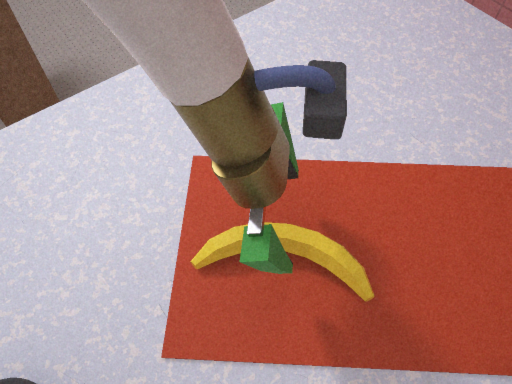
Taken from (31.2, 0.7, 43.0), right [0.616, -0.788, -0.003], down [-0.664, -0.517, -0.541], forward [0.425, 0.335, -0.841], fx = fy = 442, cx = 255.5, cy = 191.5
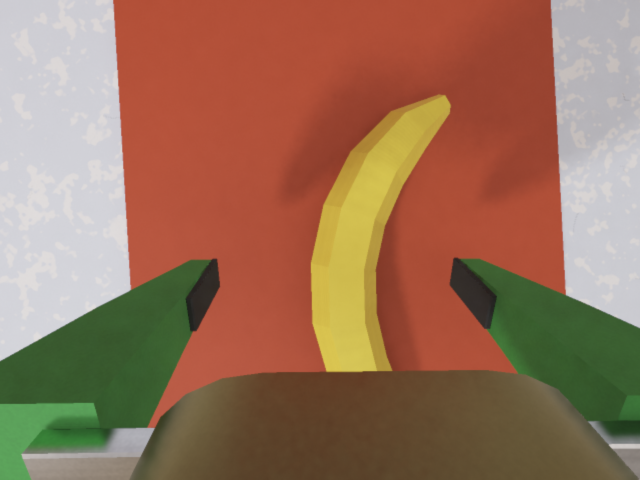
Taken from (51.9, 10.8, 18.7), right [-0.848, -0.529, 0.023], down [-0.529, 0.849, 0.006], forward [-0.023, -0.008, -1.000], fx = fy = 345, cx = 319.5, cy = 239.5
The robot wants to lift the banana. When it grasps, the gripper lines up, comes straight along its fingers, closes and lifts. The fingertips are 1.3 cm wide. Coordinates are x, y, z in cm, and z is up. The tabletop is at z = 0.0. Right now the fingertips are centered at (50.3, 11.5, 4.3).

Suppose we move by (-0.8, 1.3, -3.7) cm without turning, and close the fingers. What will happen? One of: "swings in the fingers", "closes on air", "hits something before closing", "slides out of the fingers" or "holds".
holds

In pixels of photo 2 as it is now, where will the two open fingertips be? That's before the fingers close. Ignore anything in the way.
(237, 294) and (421, 293)

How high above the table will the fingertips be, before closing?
0.6 cm
